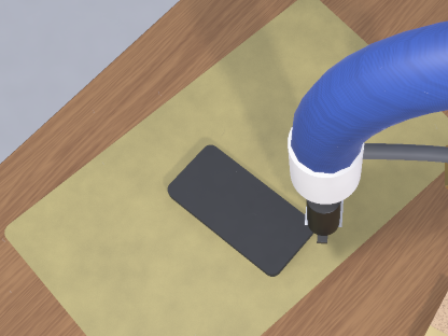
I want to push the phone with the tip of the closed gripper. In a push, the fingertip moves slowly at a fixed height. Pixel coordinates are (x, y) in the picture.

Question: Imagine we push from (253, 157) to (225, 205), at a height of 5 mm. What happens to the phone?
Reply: It slides, and turns counterclockwise by about 25° (seen from above).
